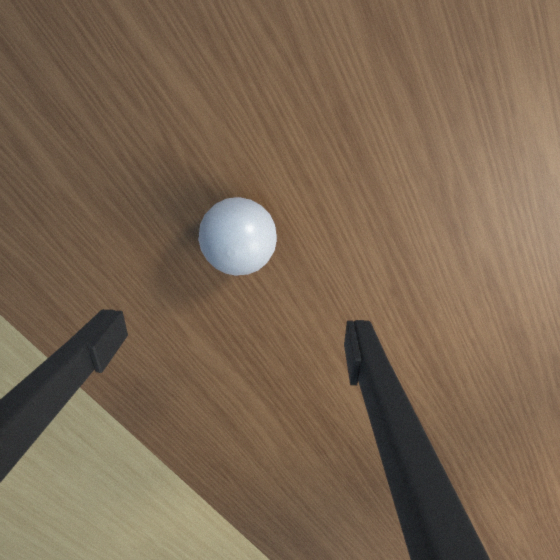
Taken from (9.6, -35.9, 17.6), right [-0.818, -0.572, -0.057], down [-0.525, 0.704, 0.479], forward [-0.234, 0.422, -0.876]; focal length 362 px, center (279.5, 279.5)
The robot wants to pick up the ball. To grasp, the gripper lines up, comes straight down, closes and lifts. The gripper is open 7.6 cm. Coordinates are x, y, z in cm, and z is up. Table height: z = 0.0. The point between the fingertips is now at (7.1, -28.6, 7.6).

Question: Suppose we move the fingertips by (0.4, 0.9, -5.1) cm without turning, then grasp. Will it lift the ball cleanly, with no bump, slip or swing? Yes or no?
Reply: No

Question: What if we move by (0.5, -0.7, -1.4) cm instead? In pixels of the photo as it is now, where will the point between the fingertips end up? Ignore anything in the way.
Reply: (238, 287)

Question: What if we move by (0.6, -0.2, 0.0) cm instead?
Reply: (223, 314)
